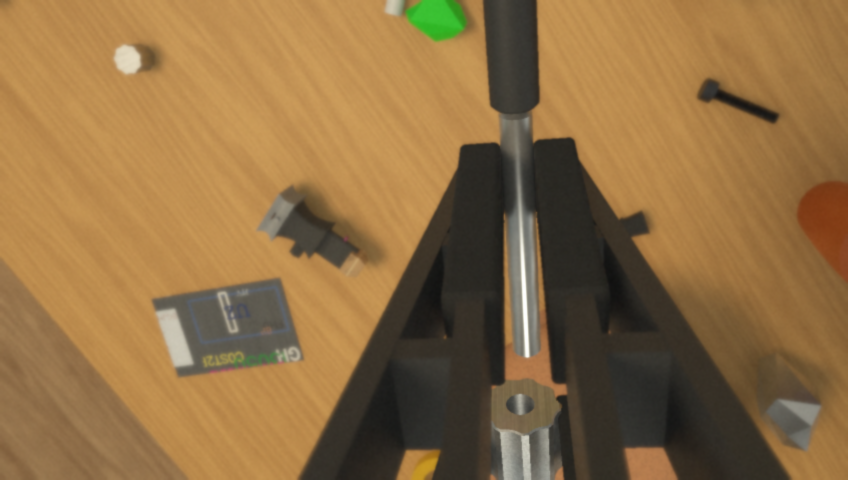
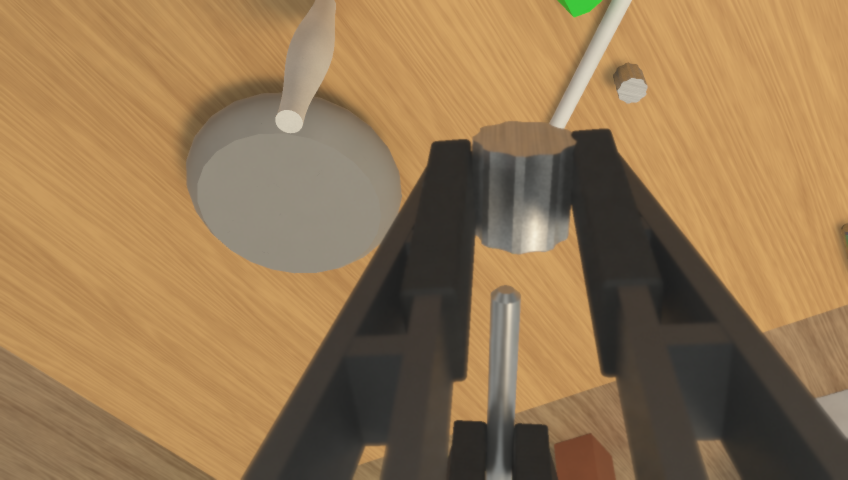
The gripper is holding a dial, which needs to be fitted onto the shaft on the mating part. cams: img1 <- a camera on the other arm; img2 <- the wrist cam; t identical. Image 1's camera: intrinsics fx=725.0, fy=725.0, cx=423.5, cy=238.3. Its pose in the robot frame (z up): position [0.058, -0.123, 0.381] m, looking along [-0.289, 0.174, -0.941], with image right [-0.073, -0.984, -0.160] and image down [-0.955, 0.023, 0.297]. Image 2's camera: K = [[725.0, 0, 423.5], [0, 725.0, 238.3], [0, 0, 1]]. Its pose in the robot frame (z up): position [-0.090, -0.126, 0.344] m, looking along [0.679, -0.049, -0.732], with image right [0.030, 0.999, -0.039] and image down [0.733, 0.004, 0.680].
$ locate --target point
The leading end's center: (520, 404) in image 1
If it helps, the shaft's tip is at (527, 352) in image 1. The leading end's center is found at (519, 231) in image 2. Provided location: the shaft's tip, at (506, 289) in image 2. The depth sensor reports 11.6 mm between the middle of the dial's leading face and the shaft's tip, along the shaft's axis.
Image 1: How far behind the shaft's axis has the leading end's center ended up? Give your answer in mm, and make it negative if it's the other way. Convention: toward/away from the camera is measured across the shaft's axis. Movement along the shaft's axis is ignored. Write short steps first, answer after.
Image 1: leading end at (520, 404), shaft at (527, 352)
Image 2: leading end at (519, 231), shaft at (506, 289)
Let g be the gap along the axis, d the offset away from image 1's camera, and s the offset to the right in image 1
s ≈ -1.7 mm
In image 1 it looks 9.6 mm out along the axis: 0.76 g - 0.65 d - 0.01 s = 9.6
In image 2 it looks 9.2 mm out along the axis: 0.85 g + 0.53 d - 0.01 s = 9.2
Solving: g = 11.6 mm, d = -1.2 mm
=> -1.2
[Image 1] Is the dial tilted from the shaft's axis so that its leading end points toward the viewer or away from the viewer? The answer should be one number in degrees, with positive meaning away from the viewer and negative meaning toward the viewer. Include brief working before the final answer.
Leading end at (520, 404)
10 mm back along its center line: (522, 441)
If it were straight, that would be at (522, 441)
The difference has a component of 0.0 px away from the viewer
At about 3.9 px/mm, that's 0.0 / 3.9 = 0.0 mm
Its tail end leans asin(0.0 / 10) = 0° that way
=> 0
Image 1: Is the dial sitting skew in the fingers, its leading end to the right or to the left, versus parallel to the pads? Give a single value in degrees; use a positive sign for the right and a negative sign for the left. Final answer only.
+5
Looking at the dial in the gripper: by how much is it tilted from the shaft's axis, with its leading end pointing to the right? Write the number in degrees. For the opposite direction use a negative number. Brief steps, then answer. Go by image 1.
Leading end at (520, 404)
10 mm back along its center line: (522, 441)
If it were straight, that would be at (522, 441)
The difference has a component of 0.0 px to the right
At about 5.14 px/mm, that's 0.0 / 5.14 = 0.0 mm
Its tail end leans asin(0.0 / 10) = 0° that way
=> 0
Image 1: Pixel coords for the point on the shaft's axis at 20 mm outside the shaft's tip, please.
(530, 430)
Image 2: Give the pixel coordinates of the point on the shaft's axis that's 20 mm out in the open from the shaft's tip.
(510, 179)
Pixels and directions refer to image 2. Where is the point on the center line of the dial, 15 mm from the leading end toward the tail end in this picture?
(523, 141)
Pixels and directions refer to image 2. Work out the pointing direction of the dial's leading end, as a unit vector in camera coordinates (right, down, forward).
[0.02, 0.88, 0.47]
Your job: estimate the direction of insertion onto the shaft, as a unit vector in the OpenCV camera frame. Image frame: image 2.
[0.02, 0.88, 0.47]
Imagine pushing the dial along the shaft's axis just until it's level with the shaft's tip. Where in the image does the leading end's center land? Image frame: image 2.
(516, 294)
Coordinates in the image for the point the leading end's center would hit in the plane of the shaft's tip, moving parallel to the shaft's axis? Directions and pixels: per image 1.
(517, 357)
